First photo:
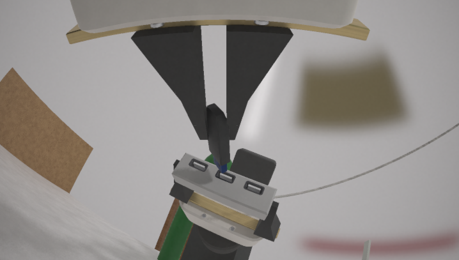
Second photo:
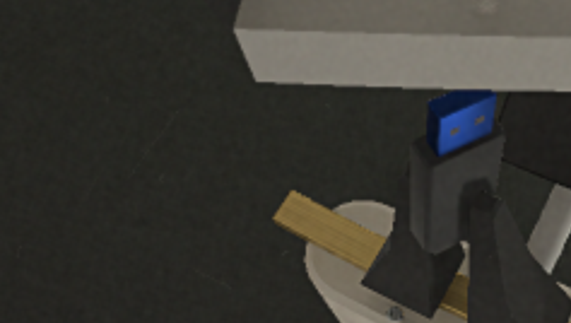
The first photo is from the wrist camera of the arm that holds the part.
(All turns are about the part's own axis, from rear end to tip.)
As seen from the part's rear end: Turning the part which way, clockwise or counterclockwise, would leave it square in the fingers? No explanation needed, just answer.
Clockwise
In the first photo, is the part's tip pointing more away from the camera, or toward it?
Away
